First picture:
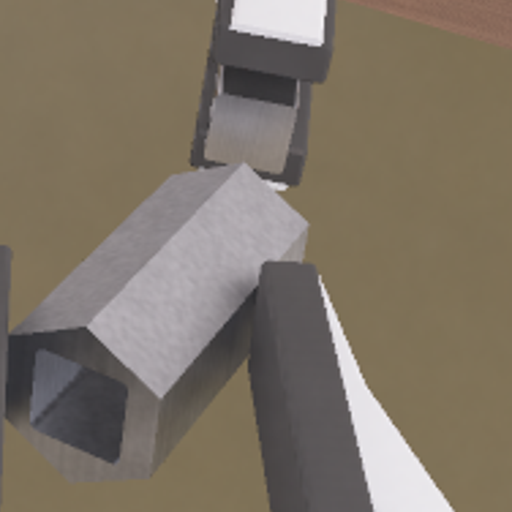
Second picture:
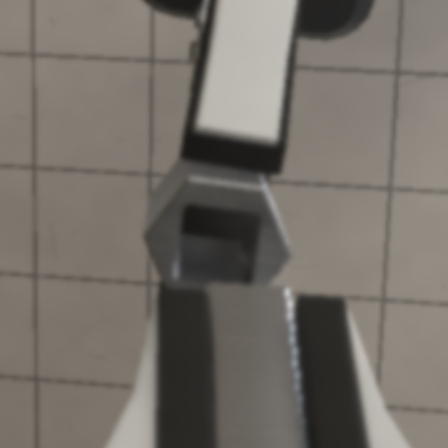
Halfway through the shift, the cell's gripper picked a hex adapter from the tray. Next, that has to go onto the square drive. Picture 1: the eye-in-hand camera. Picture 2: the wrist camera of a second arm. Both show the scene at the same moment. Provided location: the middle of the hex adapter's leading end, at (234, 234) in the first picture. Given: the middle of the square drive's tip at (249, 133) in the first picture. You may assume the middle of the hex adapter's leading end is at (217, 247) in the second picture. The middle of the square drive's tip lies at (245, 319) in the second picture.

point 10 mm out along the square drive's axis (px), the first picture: (243, 181)
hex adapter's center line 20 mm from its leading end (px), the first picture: (154, 322)
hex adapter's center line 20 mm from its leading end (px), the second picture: (215, 222)
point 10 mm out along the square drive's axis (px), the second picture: (242, 274)
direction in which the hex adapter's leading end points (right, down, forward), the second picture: [-0.05, 0.10, -0.99]
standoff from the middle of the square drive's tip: 16 mm
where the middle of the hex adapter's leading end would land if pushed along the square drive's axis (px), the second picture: (220, 318)
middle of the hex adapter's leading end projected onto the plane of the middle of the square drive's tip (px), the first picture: (244, 153)
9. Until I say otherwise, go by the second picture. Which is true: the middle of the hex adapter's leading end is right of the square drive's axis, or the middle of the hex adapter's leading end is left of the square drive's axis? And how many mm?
3 mm left
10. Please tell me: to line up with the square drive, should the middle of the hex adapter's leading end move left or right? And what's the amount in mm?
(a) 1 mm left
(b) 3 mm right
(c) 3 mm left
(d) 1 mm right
b
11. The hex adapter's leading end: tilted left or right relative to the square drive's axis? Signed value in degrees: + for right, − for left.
1
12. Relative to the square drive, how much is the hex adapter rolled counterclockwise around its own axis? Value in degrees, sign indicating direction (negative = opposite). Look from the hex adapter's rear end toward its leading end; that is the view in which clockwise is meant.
4
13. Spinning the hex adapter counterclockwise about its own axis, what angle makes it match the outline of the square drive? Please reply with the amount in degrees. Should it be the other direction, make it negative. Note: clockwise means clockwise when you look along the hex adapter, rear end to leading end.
-4
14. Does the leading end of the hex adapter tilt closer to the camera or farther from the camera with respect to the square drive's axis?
closer
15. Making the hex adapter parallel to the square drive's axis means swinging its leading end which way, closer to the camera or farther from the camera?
farther
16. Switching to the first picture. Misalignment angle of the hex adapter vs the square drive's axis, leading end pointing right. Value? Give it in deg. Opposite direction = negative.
20
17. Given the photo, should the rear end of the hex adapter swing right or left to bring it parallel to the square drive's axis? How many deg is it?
20° right
